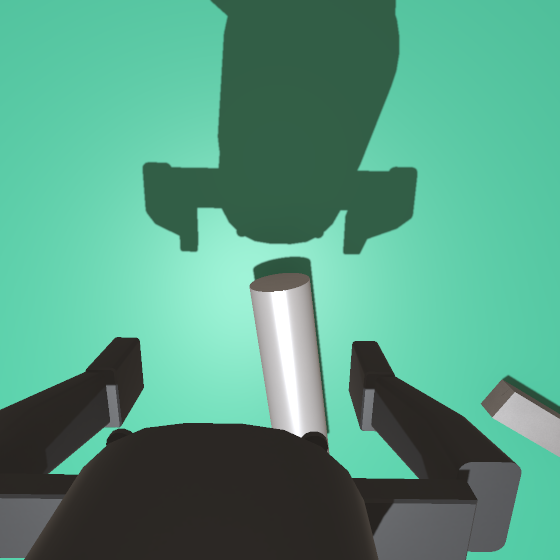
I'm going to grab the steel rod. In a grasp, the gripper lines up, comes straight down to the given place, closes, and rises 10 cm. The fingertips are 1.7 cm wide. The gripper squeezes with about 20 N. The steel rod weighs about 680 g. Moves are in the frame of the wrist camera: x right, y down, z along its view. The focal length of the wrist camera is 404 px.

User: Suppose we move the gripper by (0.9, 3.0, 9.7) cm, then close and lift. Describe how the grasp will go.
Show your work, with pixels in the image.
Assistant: Open fingertips: (215, 380) and (337, 382)
Their height above the table: 0.9 cm
Way in: clear.
The fingers overlap it by 2.2 cm from their tips.
Width at the pads: 3.2 cm
Once gripped, the pads press on it about 5° from head-on.
Weight: about 680 g
Center of mass: (292, 375), 0.8 cm horizontally from the middle of where it's gripped
The pads can hold that.
Answer: It's held firmly, and lifts cleanly.
